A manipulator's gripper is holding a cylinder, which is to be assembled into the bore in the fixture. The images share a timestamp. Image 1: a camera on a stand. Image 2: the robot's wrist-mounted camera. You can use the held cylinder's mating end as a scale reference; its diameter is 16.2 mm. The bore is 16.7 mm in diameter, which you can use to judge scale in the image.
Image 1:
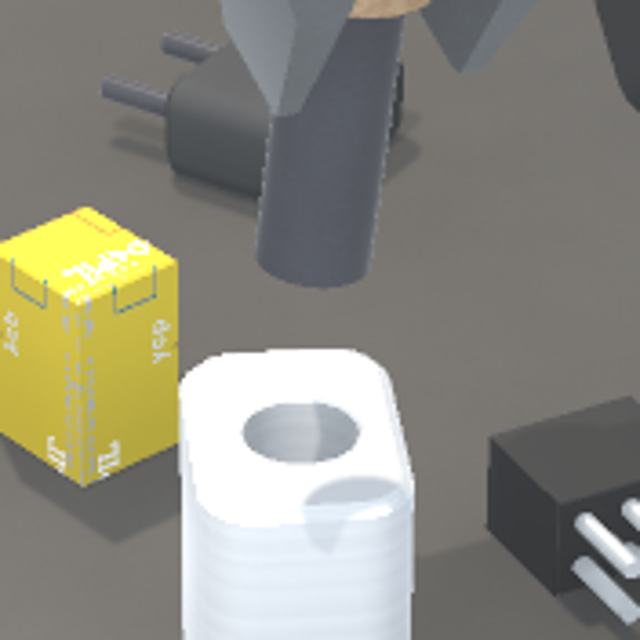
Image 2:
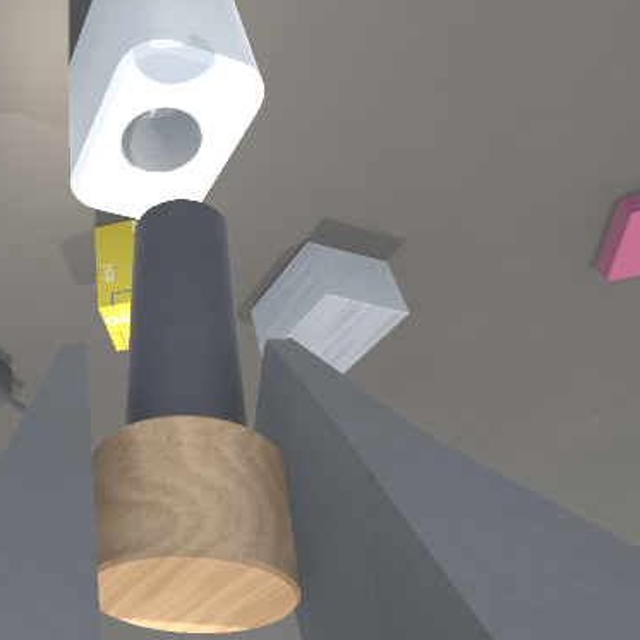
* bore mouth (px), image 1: [300, 429]
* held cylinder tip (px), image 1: [312, 258]
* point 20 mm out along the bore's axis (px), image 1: [301, 309]
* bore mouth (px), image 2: [161, 143]
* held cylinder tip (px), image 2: [181, 235]
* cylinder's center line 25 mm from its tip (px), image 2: [183, 351]
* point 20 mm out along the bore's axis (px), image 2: [172, 209]
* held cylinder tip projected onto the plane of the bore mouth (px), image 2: [163, 129]
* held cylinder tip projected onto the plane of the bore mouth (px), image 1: [311, 441]
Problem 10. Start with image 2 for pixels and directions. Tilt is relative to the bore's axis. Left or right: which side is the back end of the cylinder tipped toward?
Left
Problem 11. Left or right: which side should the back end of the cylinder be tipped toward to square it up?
Right
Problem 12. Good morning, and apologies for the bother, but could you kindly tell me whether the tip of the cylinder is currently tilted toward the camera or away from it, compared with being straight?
Away
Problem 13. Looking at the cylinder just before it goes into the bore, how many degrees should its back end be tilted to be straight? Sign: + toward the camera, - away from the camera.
-3°
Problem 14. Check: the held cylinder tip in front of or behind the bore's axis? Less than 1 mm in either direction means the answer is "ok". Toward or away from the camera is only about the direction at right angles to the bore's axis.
in front
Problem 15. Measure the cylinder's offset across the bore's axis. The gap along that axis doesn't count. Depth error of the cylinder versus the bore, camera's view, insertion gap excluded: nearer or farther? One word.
nearer
